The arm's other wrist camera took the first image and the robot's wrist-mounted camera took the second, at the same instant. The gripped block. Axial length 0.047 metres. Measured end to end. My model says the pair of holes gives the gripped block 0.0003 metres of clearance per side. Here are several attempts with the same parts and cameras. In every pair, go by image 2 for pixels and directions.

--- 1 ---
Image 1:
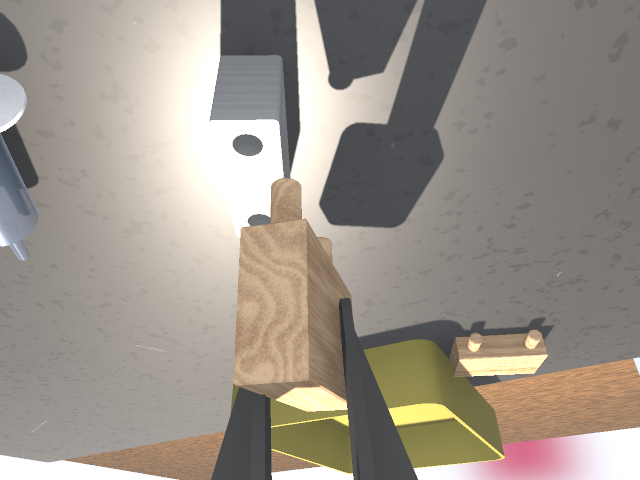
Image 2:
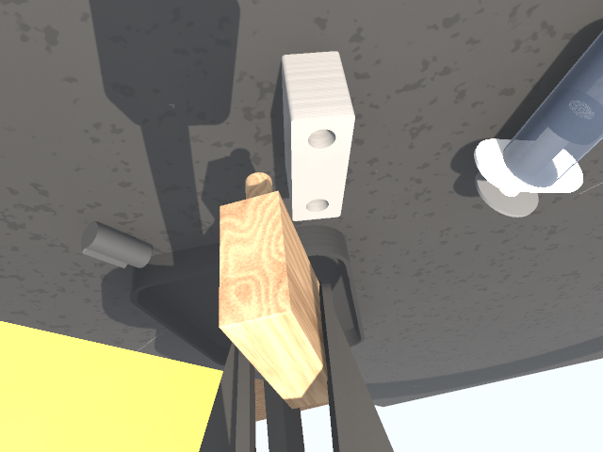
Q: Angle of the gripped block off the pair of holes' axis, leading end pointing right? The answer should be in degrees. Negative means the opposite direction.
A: 0
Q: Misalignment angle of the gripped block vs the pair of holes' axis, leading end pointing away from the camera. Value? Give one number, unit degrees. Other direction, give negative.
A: 9
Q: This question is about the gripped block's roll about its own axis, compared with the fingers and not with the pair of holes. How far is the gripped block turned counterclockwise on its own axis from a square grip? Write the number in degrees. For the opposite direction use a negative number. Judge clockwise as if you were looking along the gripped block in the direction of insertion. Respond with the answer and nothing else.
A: 15
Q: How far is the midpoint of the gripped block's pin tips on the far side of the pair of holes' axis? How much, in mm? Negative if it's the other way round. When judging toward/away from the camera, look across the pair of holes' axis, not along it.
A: 1
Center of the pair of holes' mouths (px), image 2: (319, 175)
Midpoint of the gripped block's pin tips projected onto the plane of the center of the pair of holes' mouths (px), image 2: (272, 185)
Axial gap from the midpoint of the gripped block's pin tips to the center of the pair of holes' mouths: 13 mm

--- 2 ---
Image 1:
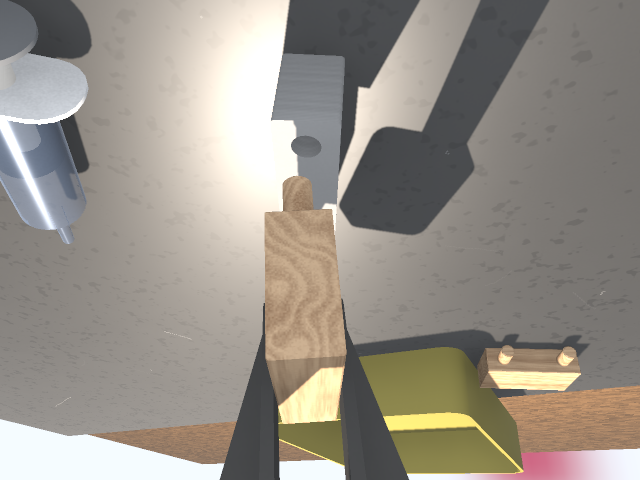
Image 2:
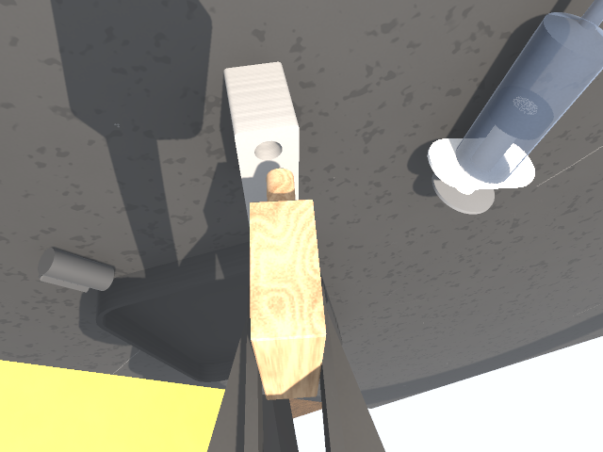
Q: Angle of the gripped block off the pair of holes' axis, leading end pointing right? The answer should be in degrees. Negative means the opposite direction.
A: 8
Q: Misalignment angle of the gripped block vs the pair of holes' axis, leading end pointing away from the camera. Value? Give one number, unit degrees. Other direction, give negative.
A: 1
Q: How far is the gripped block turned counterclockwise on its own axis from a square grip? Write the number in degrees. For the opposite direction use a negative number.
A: 0
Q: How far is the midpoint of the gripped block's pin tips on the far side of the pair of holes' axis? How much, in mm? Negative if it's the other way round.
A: -2
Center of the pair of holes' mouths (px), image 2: (271, 187)
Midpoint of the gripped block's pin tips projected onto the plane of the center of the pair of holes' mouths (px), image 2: (275, 182)
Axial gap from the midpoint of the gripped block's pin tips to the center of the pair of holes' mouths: 11 mm

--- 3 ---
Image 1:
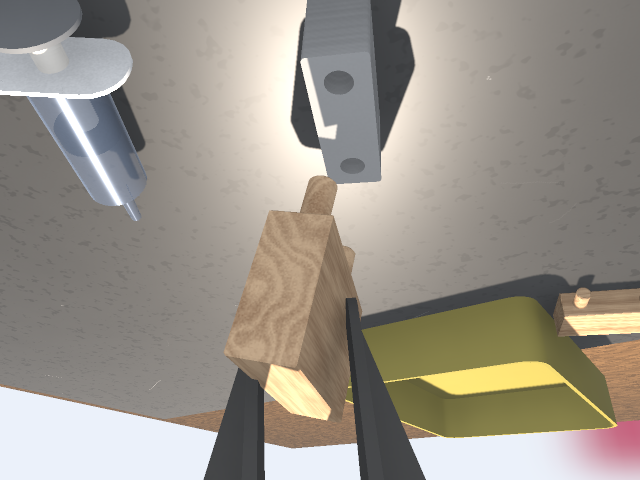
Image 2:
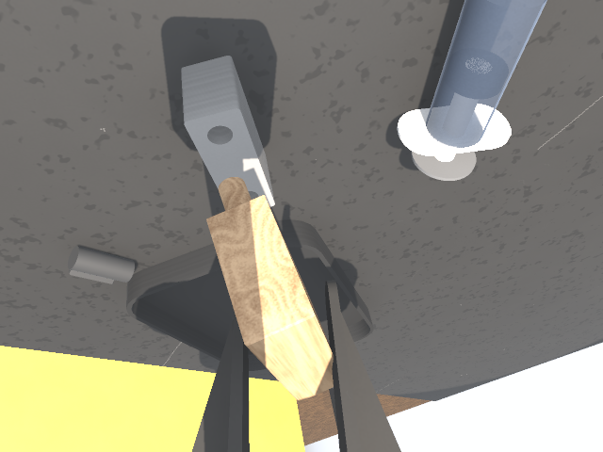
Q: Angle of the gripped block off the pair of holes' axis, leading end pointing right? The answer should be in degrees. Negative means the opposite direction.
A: -10
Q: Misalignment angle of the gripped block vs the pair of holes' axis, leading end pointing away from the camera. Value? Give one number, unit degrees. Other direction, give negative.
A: 3
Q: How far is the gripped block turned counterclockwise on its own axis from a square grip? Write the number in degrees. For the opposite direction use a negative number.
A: 12
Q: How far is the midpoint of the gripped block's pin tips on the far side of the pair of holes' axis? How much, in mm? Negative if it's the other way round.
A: -7
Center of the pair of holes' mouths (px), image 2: (235, 169)
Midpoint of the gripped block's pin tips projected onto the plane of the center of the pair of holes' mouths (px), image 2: (239, 153)
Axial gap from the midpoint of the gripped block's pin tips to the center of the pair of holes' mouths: 27 mm
